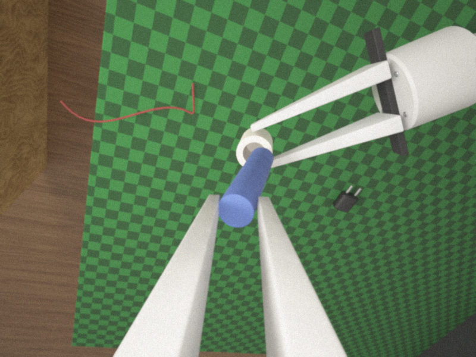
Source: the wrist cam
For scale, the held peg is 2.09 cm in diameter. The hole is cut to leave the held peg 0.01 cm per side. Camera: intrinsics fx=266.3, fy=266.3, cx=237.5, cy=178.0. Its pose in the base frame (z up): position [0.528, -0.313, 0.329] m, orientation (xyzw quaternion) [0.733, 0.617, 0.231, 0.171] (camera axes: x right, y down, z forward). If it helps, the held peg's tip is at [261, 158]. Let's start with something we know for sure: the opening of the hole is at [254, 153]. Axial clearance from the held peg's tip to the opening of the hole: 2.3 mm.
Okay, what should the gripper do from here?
Swing the held peg's back end 6° right, pivoting on its tip. Move the held peg 7.4 mm left and 2.7 mm toward the camera. Then slide it straight in.

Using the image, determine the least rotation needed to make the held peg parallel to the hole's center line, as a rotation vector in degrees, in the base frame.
[-6, 1, -1]

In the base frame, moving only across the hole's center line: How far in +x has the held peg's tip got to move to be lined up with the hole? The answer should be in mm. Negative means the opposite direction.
-4.3

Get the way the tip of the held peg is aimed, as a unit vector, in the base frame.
[0.22, 0.33, -0.92]

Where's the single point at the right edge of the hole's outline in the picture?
[265, 155]

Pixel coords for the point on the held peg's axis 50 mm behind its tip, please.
[251, 179]

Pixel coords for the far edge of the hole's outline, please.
[252, 164]

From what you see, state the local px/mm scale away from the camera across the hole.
1.1

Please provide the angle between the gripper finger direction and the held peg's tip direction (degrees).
12°

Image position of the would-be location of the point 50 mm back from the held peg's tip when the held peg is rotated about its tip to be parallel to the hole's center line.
[259, 180]

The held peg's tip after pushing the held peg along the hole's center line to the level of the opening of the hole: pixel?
[261, 157]
